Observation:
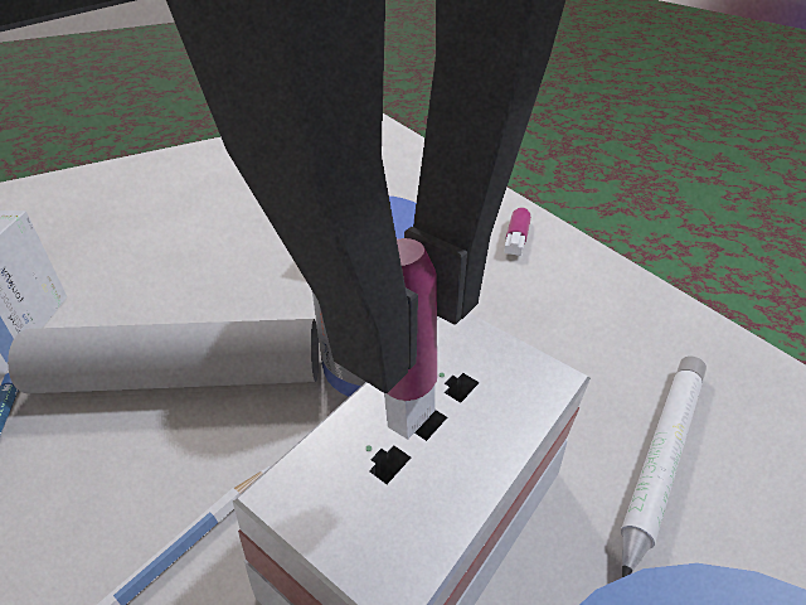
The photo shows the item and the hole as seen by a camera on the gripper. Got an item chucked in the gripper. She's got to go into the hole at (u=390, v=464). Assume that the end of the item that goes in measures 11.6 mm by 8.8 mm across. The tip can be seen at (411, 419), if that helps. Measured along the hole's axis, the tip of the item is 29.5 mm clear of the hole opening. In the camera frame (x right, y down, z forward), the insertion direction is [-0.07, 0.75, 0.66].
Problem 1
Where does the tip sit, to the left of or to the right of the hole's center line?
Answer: right

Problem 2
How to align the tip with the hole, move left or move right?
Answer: left

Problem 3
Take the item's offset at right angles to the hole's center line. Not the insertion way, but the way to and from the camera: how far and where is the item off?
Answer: 5.1 mm too close to the camera

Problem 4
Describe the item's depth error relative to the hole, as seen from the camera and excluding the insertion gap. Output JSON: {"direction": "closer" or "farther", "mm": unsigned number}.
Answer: {"direction": "closer", "mm": 5.1}

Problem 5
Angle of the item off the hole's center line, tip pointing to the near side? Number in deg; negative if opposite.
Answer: 1

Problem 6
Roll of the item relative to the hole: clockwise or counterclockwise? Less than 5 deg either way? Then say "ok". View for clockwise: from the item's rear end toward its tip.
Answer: ok
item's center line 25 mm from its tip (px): (407, 350)
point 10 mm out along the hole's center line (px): (392, 444)
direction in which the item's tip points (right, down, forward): [0.04, 0.76, 0.65]
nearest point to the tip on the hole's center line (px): (395, 401)
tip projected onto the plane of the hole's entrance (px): (404, 481)
